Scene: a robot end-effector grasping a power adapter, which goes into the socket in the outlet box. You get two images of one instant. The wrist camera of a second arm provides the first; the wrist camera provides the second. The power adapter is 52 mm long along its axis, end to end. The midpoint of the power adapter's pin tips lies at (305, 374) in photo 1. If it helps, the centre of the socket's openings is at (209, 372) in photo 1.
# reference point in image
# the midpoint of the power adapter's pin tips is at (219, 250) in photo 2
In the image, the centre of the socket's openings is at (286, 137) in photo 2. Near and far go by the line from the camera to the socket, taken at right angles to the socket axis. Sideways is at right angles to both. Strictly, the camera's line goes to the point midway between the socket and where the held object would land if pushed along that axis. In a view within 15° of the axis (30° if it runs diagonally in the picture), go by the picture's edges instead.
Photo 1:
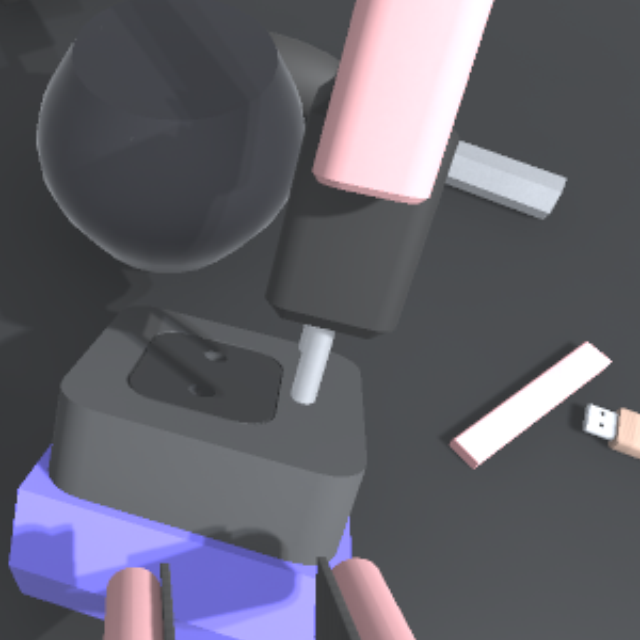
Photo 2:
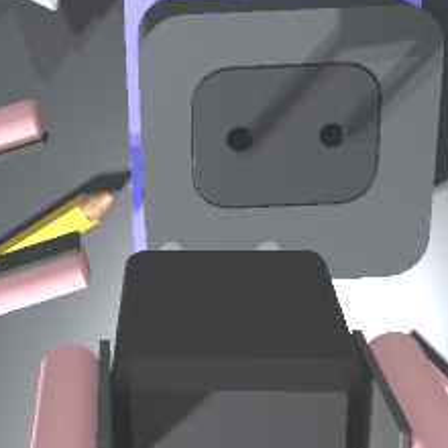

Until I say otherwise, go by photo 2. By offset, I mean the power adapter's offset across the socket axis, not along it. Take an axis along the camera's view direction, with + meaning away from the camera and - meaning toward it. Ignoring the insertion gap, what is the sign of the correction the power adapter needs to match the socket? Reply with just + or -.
-
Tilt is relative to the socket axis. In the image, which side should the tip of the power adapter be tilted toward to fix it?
Left
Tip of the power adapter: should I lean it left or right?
Left.
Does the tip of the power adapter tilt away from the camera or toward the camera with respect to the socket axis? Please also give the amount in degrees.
1.9 deg away
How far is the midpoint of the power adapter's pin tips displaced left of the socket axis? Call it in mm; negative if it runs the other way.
21
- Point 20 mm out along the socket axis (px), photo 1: (229, 287)
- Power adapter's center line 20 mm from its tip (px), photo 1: (333, 277)
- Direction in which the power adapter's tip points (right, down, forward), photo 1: [-0.15, 0.88, 0.45]
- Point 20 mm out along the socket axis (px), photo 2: (309, 176)
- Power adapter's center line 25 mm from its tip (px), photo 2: (226, 323)
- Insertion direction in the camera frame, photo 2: [-0.01, -0.29, 0.96]
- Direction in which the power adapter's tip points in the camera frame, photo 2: [0.07, -0.29, 0.96]
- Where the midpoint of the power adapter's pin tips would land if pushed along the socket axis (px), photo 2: (212, 223)
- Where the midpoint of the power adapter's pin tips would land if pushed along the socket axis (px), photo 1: (290, 427)
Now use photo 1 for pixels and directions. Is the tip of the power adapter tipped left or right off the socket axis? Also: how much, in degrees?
0.3 deg right
